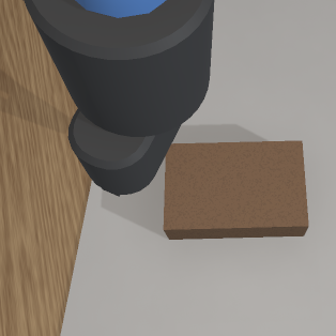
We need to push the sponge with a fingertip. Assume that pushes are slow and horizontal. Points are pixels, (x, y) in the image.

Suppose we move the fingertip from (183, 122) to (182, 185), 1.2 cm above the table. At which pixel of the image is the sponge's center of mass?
(235, 190)

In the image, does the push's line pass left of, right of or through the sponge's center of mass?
Left of it

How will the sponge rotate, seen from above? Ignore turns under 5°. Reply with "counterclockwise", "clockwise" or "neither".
counterclockwise
